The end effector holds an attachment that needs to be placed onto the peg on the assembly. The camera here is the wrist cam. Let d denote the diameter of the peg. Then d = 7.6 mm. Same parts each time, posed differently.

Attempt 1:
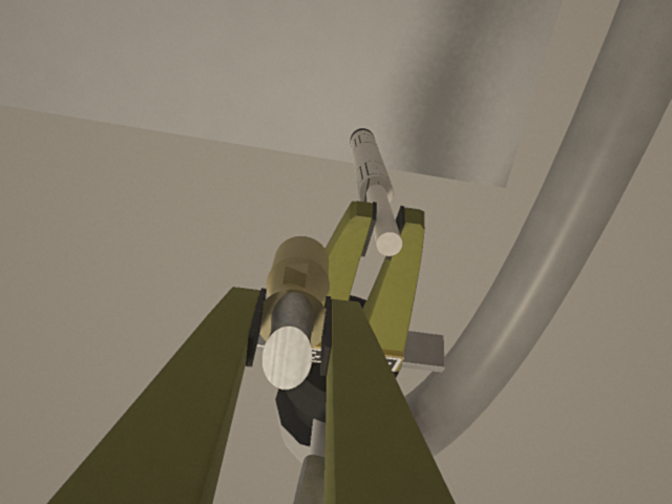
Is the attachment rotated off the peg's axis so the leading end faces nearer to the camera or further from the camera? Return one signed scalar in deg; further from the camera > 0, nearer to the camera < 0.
0
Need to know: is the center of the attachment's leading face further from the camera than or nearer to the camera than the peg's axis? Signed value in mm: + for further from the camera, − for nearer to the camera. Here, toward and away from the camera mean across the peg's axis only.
1.7
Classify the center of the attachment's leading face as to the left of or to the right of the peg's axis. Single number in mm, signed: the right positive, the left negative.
-26.1
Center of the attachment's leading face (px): (301, 261)
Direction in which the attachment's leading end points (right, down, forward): [0.00, -0.39, 0.92]
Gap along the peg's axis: 4.8 mm

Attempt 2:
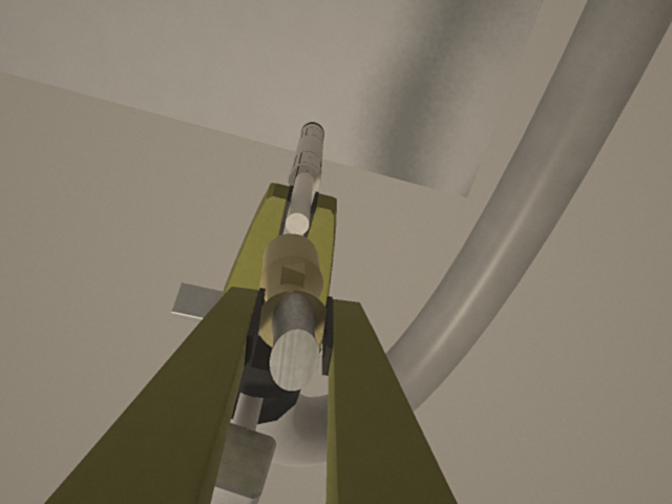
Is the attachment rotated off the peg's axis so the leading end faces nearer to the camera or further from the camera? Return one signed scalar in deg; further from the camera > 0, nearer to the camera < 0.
0
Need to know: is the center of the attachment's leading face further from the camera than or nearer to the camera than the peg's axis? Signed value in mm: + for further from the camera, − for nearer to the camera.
2.5
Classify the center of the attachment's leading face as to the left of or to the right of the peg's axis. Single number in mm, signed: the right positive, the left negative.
-0.2
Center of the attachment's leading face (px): (290, 258)
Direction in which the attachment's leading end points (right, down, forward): [-0.09, -0.41, 0.90]
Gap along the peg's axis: 22.0 mm
